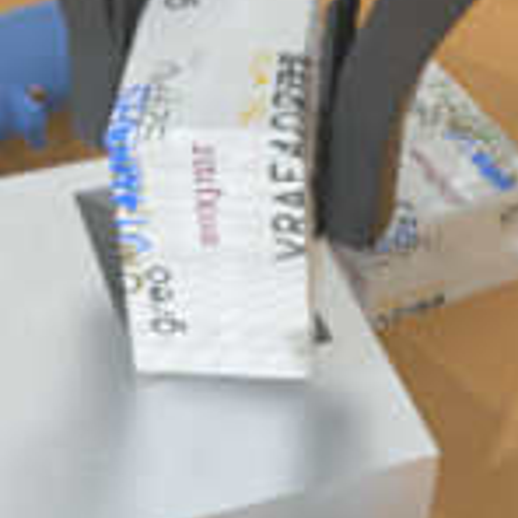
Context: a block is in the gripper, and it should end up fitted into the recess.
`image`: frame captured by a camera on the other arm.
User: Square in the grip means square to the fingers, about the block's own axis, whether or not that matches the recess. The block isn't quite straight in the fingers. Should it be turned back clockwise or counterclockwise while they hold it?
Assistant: It should be turned back clockwise, 22.4 degrees.
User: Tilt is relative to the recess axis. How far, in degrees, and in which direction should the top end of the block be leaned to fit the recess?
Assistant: 4.6° to the right
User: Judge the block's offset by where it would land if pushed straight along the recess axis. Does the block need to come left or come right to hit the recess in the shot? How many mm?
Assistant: Left, 5.8 mm
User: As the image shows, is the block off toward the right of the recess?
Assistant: Yes
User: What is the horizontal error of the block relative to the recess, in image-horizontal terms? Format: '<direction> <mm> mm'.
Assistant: right 5.8 mm
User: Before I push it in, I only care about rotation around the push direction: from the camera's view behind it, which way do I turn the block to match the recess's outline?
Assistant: Counterclockwise
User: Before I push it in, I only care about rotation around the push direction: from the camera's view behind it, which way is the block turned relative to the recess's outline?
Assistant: Clockwise
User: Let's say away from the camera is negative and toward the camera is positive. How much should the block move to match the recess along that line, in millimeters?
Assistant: -4.6 mm
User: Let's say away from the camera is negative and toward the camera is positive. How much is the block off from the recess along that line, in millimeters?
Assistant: +4.6 mm
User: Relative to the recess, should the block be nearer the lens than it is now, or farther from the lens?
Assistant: Farther
